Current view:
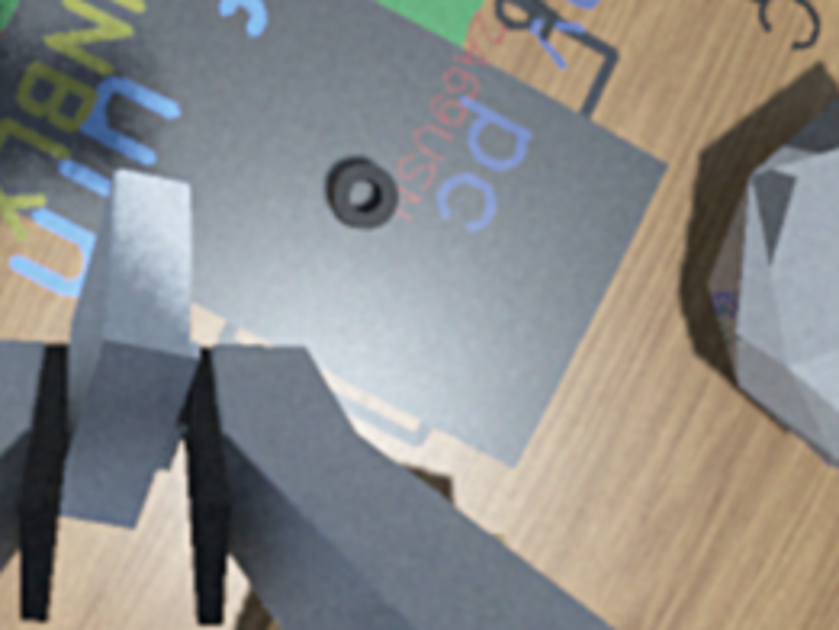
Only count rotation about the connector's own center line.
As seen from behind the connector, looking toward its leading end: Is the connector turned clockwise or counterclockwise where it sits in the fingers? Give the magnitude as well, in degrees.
Clockwise, 13°
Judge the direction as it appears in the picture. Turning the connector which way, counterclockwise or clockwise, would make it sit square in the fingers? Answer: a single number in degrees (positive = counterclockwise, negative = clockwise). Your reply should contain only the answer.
13
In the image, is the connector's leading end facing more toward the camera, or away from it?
Away
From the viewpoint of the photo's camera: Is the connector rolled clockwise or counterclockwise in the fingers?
Clockwise
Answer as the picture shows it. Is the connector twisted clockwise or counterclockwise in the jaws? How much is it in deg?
Clockwise, 13°
